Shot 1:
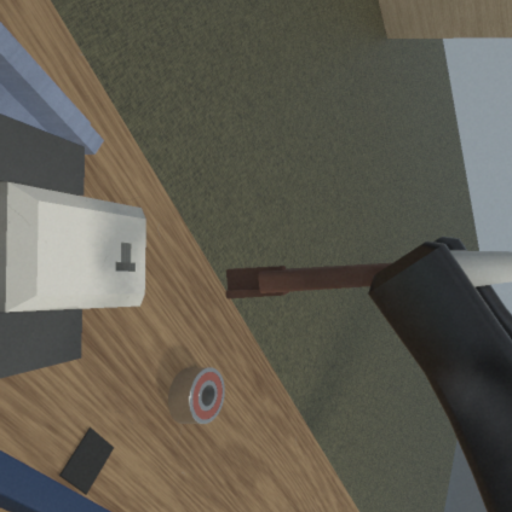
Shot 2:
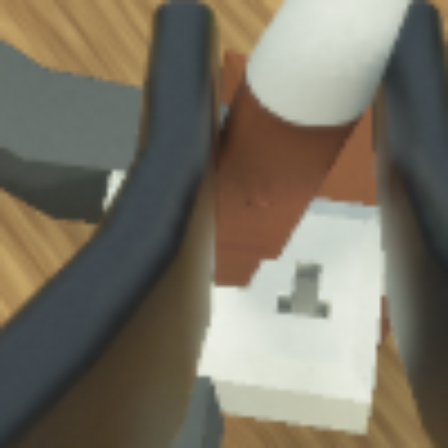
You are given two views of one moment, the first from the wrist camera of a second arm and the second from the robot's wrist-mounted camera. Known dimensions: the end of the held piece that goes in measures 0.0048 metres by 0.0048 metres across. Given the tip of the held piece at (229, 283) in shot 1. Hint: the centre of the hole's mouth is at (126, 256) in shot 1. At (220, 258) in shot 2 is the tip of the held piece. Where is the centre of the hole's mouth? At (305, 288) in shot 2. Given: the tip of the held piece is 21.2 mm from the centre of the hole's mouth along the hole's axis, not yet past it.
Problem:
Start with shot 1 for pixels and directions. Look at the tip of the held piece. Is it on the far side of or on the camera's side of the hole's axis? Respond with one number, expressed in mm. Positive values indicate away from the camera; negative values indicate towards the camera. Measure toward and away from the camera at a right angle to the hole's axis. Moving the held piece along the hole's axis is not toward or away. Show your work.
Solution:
Shot 1: tip at (229, 283), hole at (126, 256)
Shot 2: tip at (220, 258), hole at (305, 288)
Let g be the gap along the axis, d the offset away from shot 1's camera, and s the offset downward in shot 1
s ≈ 4.4 mm
In shot 1 it looks 13.6 mm out along the axis: 0.83 g + 0.56 d - 0.01 s = 13.6
In shot 2 it looks -7.4 mm across the axis (right is positive): 1.0 d - 0.04 s = -7.4
Solving: g = 21.3 mm, d = -7.2 mm
Answer: -7.2
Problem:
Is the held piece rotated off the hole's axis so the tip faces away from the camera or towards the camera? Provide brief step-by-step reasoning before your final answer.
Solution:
If it were straight, the held piece would be seen about 63° from end-on
It's seen about 74° from end-on
Its back end leans 74 - 63 = 11° away from the camera, so its tip points towards the camera
Answer: towards
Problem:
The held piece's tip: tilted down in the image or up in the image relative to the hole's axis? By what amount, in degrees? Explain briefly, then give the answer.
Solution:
Tip at (229, 283)
30 mm back along its center line: (416, 272)
If it were straight, that would be at (412, 284)
The difference has a component of 12.0 px up in the image
At about 5.77 px/mm, that's 12.0 / 5.77 = 2.1 mm
Its back end leans asin(2.1 / 30) = 4° that way, so its tip points down in the image
Answer: down, 4°
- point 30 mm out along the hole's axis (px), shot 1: (300, 258)
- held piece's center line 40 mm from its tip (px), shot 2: (325, 48)
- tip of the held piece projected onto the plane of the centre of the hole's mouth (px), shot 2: (225, 326)
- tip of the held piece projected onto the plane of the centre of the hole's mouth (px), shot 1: (96, 282)
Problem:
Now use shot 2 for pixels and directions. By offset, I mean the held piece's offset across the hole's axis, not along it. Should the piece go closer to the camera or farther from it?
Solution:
Farther
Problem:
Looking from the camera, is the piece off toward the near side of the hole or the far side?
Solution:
Near side
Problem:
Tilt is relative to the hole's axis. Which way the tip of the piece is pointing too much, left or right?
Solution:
It points too much to the left.
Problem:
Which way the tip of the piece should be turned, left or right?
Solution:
It should be turned to the right.
